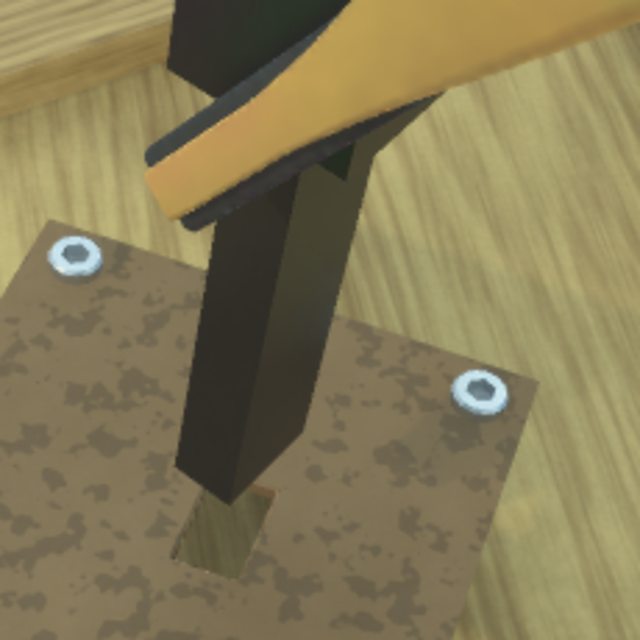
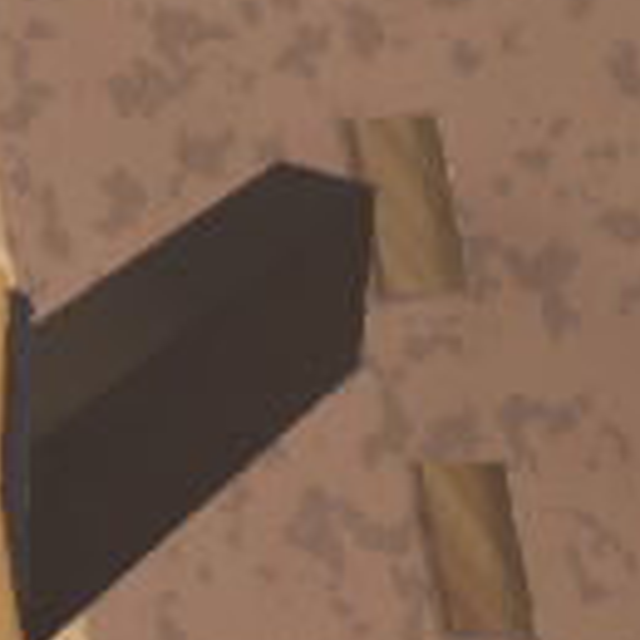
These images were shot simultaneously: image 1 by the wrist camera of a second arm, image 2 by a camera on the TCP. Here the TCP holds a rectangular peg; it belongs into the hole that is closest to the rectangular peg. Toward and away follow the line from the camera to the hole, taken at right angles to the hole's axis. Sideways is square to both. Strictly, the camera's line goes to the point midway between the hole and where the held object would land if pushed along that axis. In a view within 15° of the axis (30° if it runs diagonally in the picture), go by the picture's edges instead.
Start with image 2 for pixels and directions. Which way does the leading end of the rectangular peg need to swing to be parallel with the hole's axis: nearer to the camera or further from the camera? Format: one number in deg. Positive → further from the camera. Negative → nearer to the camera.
0
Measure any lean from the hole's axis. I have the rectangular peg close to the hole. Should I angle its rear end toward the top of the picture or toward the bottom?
Top
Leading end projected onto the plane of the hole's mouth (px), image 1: (226, 521)
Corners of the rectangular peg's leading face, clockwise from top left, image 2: (279, 159), (377, 186), (361, 366), (265, 336)
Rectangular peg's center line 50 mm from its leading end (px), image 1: (323, 55)
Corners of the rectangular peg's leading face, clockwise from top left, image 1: (174, 466), (250, 394), (303, 431), (228, 506)
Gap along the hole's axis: 11.9 mm
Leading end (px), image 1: (239, 448)
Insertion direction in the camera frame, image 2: [0.55, -0.14, 0.82]
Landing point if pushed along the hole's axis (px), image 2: (404, 207)
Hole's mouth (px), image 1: (226, 522)
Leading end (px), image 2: (320, 262)
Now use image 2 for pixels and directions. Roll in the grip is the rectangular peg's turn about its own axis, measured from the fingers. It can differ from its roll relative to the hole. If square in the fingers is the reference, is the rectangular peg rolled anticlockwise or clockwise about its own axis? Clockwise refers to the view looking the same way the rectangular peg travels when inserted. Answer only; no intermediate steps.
Anticlockwise
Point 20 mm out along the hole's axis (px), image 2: (255, 306)
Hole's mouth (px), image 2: (404, 208)
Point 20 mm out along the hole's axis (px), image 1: (249, 395)
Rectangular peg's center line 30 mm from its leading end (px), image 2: (61, 462)
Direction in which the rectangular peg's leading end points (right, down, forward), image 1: [-0.07, 0.59, 0.80]
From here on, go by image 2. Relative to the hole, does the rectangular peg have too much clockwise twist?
Yes.
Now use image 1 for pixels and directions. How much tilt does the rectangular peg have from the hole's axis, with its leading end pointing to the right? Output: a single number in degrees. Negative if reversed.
-1
